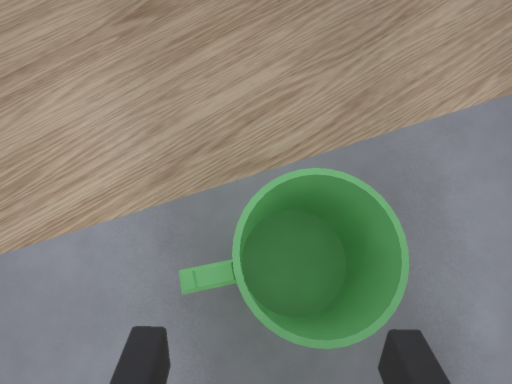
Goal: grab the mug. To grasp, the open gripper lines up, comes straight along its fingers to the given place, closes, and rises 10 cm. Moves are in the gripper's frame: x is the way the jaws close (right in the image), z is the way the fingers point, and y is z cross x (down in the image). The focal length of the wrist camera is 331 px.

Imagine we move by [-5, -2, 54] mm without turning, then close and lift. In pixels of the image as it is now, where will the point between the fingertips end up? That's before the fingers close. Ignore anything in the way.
[257, 241]

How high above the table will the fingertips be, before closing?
104 mm

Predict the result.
The fingers miss it, and close on air.

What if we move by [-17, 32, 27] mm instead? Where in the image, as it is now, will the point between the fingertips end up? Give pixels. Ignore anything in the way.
[227, 347]
